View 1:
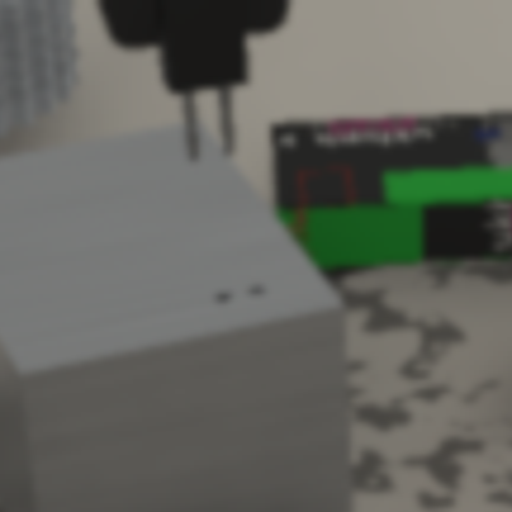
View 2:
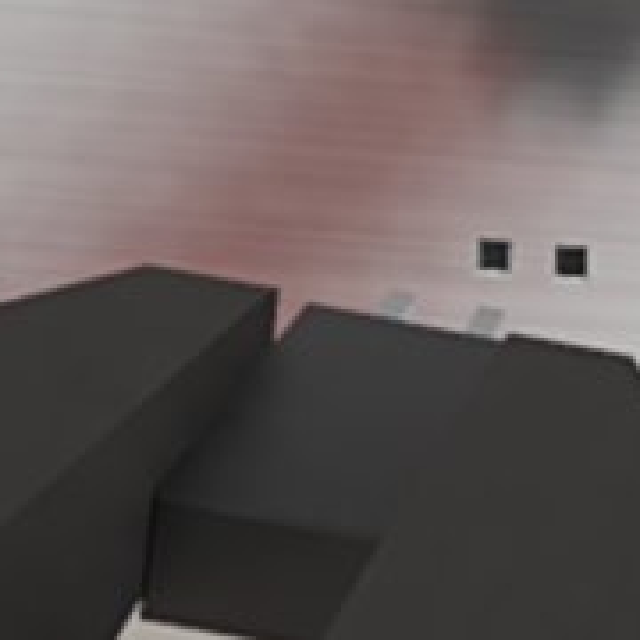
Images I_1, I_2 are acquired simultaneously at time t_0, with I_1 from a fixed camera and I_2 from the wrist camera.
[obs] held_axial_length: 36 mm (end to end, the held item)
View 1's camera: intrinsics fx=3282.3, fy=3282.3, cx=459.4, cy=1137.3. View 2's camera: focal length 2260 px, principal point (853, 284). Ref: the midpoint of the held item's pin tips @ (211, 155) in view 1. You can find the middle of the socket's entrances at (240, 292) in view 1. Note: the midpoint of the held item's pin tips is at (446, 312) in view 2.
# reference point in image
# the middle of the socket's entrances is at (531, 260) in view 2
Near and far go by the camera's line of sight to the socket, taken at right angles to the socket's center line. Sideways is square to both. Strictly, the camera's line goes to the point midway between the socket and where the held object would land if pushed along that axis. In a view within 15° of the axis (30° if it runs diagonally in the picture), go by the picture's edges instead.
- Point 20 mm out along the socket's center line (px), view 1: (231, 160)
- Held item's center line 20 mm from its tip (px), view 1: (200, 14)
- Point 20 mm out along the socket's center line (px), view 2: (475, 374)
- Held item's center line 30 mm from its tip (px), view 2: (314, 523)
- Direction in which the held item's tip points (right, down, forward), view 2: [0.02, -0.30, 0.95]
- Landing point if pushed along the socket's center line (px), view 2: (505, 207)
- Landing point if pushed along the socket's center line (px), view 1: (220, 283)
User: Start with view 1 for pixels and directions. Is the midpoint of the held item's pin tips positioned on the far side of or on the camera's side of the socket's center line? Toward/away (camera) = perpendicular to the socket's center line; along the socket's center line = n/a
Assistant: Far side
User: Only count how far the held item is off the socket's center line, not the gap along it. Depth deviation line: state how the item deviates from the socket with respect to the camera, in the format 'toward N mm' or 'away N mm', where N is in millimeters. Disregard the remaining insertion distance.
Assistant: away 2.8 mm
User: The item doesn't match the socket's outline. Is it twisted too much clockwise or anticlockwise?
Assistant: clockwise
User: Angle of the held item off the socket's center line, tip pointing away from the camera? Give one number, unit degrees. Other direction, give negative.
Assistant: -2
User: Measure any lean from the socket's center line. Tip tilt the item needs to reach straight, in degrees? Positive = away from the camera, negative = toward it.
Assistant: +2°
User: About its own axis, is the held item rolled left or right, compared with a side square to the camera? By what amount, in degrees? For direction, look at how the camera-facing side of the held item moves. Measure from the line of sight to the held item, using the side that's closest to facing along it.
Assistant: Hard to tell from this view: probably between 26 degrees left and 21 degrees right. A closer look or another angle would help.
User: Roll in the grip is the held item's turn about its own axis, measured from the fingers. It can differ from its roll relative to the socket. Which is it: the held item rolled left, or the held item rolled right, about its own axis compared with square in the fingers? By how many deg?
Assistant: 0 degrees
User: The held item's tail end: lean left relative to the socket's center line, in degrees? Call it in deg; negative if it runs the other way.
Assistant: 1
